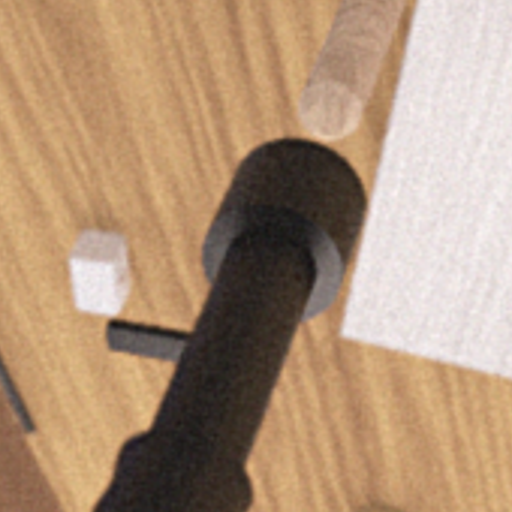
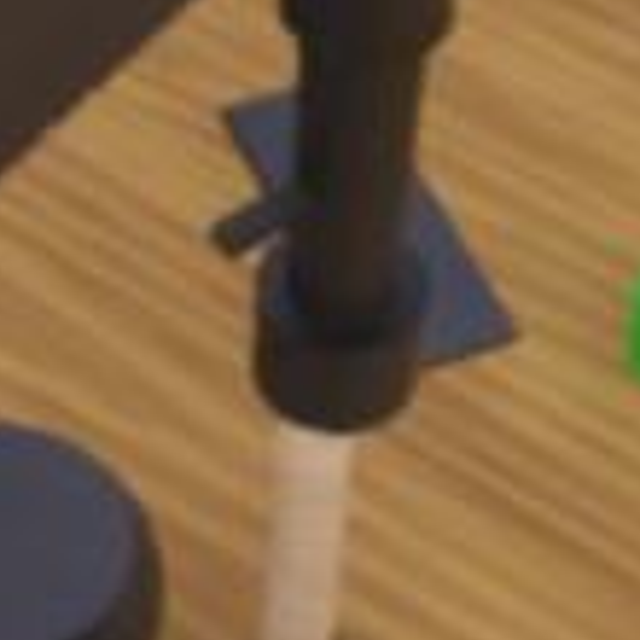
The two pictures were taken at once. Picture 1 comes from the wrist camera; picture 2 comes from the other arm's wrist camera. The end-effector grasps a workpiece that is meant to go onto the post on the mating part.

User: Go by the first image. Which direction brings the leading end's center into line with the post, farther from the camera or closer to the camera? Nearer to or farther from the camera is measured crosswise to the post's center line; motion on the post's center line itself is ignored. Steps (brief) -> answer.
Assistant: The first image: leading end at (298, 198), post at (326, 118)
The second image: leading end at (335, 371), post at (314, 432)
Let g be the gap along the axis, d the offset away from the first image's camera, and s the offset to the right in the first image
s ≈ 0.5 mm
In the first image it looks 6.9 mm out along the axis: 0.57 g + 0.82 d = 6.9
In the second image it looks 4.7 mm out along the axis: 0.61 g - 0.72 d + 0.34 s = 4.7
Solving: g = 9.5 mm, d = 1.8 mm
Final answer: Closer

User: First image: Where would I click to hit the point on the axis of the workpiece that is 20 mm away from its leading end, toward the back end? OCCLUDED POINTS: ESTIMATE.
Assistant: (238, 347)

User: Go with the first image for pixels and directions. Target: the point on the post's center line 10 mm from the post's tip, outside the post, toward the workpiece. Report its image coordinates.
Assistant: (299, 183)

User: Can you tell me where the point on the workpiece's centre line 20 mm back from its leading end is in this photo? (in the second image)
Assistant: (351, 181)

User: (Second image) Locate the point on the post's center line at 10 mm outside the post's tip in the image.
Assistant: (320, 351)

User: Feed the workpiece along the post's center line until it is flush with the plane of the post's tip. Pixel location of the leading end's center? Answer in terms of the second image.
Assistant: (328, 448)

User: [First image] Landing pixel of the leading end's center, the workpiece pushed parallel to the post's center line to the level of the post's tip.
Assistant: (324, 136)

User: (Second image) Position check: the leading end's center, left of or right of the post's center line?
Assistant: Right

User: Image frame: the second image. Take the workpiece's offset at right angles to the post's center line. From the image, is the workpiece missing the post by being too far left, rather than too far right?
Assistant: No

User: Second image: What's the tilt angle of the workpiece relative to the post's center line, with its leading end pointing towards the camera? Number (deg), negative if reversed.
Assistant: 0

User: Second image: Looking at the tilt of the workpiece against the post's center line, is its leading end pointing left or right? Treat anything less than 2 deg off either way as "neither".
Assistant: neither

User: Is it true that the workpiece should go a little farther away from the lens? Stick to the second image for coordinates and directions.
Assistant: Yes

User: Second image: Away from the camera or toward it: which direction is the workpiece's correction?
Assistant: Away from the camera.
